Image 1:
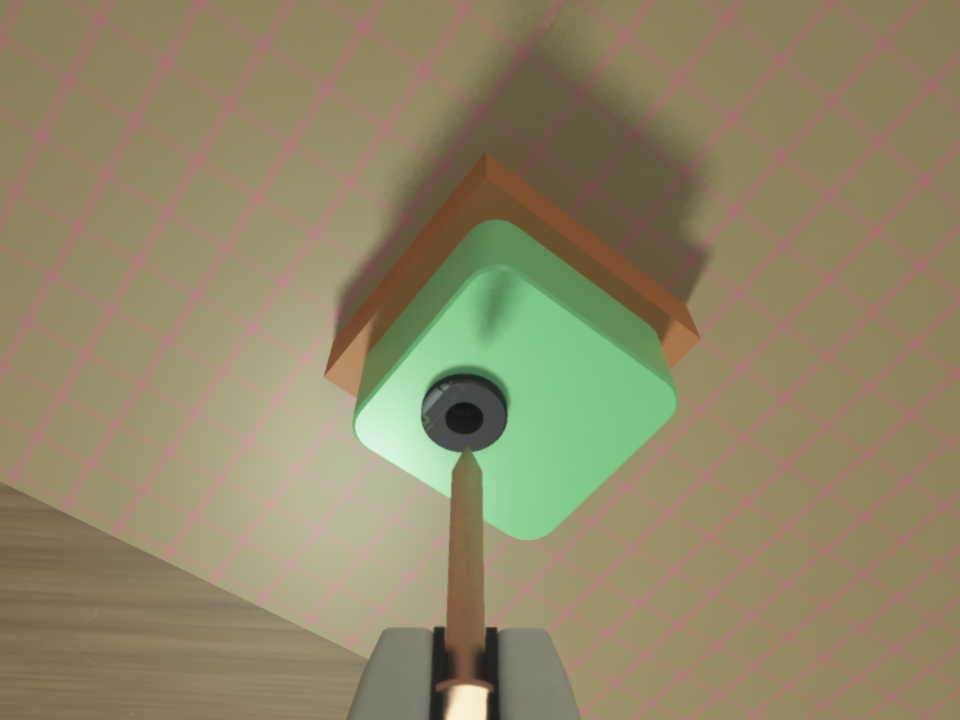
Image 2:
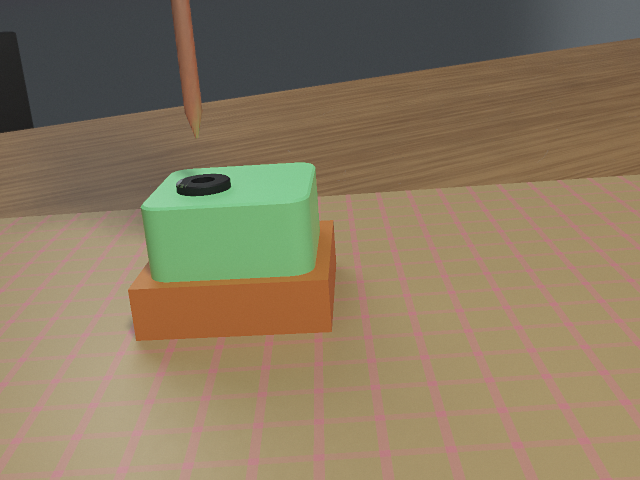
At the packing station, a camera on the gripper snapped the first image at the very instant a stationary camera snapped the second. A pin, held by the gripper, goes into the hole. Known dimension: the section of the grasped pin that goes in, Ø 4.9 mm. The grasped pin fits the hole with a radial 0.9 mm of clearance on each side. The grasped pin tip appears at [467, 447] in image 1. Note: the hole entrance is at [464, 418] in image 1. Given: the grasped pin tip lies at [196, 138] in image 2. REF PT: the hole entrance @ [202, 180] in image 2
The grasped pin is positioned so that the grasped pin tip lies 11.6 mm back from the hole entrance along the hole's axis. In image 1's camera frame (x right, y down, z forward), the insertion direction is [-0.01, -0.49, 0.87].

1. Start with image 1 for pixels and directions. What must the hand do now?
Shift the pin 1.9 mm to the far side. Then guide it straight in.
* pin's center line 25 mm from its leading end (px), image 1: [466, 550]
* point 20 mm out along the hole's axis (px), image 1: [463, 488]
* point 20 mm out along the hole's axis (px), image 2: [194, 108]
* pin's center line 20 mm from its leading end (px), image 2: [187, 64]
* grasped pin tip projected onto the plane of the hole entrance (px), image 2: [201, 178]
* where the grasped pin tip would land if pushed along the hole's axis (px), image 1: [467, 409]

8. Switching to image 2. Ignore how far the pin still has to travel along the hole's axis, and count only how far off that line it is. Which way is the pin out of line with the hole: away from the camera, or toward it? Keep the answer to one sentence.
It is out of line away from the camera.

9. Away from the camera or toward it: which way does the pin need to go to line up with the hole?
toward
